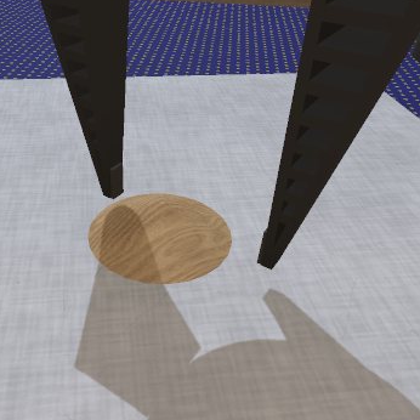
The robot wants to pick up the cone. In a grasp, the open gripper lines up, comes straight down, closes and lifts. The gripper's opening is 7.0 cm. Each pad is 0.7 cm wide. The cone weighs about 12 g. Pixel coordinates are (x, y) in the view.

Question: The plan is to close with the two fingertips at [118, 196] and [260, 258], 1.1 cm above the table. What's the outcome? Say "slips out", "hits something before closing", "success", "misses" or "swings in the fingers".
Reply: slips out
